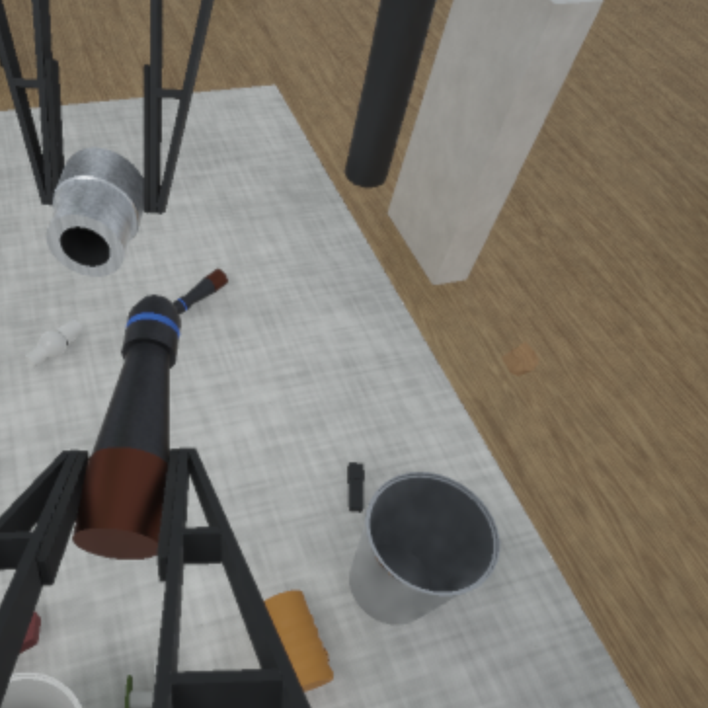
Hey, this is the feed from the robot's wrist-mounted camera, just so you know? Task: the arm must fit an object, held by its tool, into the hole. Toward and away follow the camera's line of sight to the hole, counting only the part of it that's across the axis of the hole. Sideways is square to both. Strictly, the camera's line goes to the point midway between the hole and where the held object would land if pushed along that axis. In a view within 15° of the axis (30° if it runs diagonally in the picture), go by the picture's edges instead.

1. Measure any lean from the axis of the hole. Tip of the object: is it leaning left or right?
Left.
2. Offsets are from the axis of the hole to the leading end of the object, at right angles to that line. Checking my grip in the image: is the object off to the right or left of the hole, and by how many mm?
Right, 19.4 mm
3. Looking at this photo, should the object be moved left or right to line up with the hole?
It should be moved left.
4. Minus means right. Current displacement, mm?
-19.4 mm
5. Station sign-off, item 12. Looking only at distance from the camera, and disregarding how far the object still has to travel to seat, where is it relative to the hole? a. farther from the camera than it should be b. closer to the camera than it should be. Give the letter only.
b
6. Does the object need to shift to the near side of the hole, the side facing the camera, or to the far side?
far
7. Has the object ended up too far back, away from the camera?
No
